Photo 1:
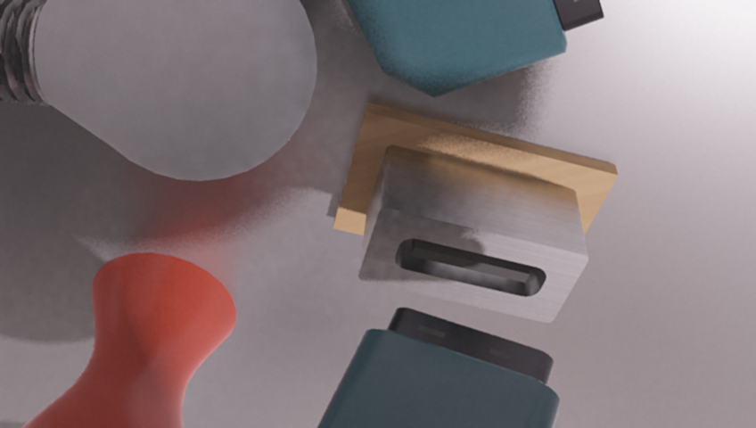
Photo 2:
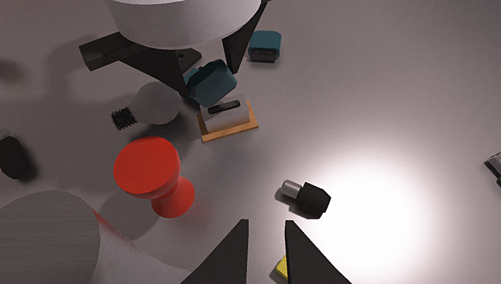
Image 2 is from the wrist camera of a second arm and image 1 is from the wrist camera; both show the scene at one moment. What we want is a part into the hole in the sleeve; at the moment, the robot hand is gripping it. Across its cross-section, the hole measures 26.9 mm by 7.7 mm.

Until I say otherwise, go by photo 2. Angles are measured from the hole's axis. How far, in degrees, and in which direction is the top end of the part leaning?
15° to the left

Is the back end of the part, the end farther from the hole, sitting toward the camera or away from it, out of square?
Toward the camera

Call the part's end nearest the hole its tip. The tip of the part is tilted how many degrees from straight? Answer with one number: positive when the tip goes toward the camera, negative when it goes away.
-16°

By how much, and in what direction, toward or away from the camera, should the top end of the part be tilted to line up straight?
16° away from the camera

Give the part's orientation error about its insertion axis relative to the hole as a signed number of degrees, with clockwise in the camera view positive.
-15°

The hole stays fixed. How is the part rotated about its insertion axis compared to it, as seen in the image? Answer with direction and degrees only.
counterclockwise 15 degrees
